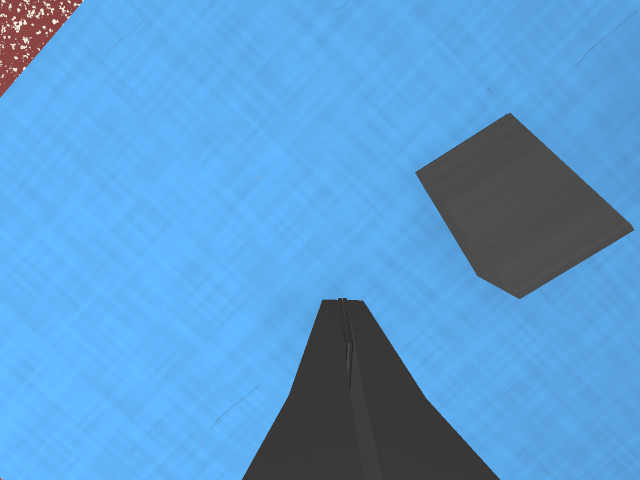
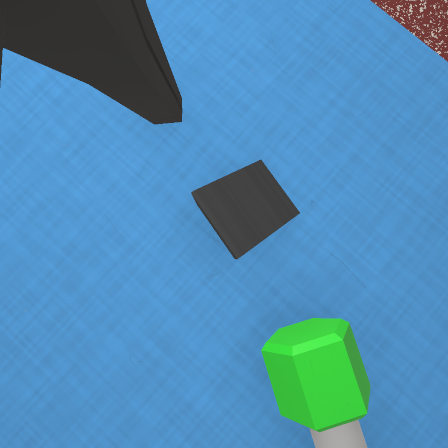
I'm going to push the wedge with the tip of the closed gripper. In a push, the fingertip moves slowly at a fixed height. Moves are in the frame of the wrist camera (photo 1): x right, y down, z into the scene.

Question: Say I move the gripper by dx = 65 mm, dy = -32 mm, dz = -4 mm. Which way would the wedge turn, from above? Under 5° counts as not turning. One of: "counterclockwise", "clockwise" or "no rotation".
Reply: counterclockwise

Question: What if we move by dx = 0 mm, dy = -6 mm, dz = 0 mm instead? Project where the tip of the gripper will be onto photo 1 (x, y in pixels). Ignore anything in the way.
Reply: (341, 303)
